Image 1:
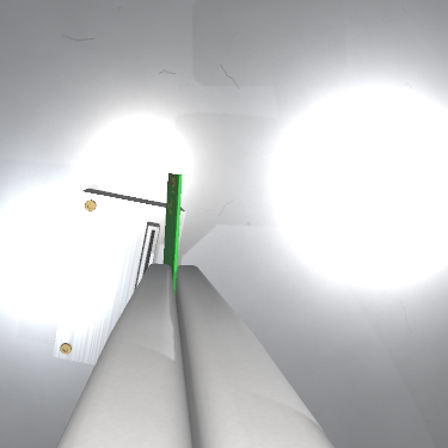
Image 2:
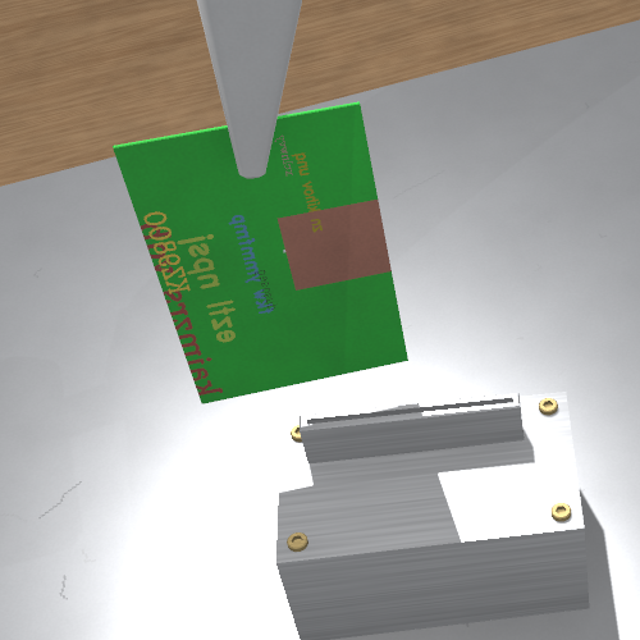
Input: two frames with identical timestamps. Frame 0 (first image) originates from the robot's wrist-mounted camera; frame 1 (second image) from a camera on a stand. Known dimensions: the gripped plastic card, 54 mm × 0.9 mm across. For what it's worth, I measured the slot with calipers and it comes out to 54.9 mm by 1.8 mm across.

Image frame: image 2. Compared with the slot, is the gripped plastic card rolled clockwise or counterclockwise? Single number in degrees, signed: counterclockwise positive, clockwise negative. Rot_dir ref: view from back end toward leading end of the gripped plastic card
8.1
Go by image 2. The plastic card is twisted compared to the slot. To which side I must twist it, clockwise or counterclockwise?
Clockwise
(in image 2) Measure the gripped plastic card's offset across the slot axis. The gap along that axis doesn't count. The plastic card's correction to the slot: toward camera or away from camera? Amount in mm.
Toward camera, 9 mm.
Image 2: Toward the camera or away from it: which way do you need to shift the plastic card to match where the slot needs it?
Toward
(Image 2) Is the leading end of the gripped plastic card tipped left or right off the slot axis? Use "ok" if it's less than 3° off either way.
ok
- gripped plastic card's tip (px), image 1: (165, 238)
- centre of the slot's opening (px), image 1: (141, 291)
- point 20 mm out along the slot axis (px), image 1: (141, 302)
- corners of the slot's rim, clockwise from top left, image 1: (151, 231), (155, 231), (132, 349), (128, 349)
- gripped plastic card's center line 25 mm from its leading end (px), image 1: (167, 247)
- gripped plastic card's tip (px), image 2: (306, 381)
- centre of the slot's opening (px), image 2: (410, 410)
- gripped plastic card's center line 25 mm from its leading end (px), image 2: (288, 315)
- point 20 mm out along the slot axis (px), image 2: (400, 359)
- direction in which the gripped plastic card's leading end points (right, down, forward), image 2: [0.01, 0.67, 0.74]
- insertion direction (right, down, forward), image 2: [0.00, 0.69, 0.73]
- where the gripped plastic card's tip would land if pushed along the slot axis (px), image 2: (312, 406)
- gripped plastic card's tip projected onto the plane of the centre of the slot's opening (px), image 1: (164, 235)
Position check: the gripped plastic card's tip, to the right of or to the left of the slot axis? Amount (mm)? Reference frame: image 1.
10 mm right
